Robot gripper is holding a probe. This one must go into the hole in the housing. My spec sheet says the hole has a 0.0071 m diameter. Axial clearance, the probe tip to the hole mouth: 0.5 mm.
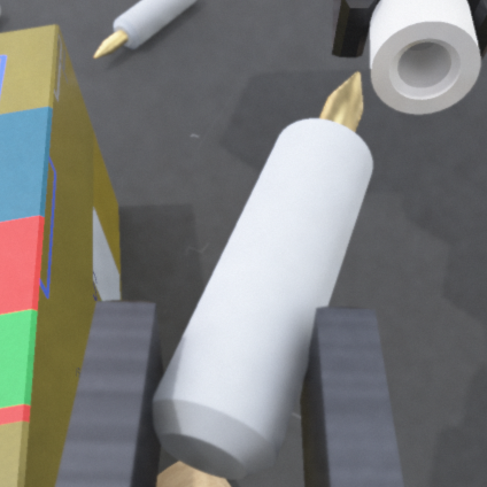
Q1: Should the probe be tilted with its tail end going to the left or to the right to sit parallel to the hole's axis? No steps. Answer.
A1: Right

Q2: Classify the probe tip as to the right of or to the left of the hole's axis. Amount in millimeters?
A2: 8.9 mm left

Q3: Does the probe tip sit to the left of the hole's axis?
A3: Yes
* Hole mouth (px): (424, 70)
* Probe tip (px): (357, 74)
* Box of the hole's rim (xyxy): [397, 46, 451, 92]
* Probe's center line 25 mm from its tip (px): (306, 200)
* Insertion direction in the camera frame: [0.13, -0.74, 0.66]
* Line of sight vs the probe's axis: 36.3°
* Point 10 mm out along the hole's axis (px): (430, 114)
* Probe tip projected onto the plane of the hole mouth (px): (357, 72)
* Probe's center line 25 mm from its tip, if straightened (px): (357, 199)
